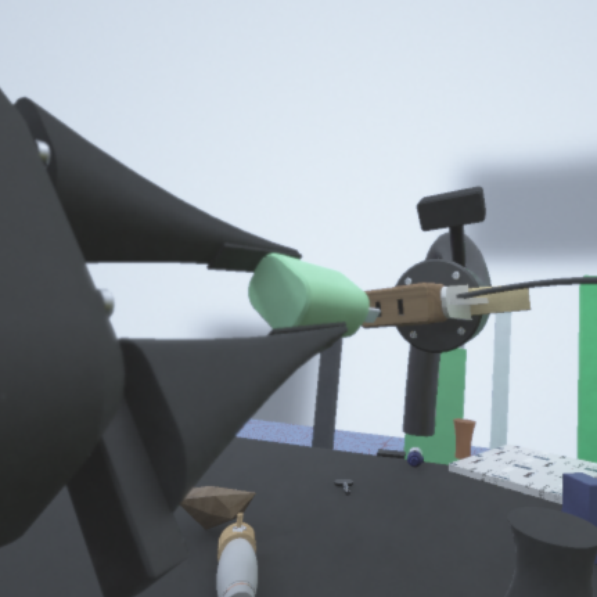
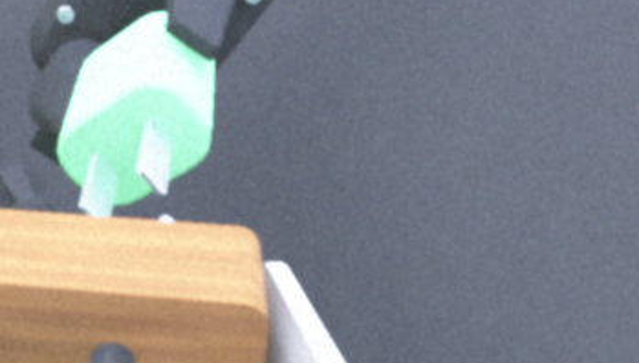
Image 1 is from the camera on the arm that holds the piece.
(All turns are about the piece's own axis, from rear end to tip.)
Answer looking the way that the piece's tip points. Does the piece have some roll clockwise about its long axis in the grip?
No
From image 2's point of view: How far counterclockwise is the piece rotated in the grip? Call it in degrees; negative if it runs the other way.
-17.6
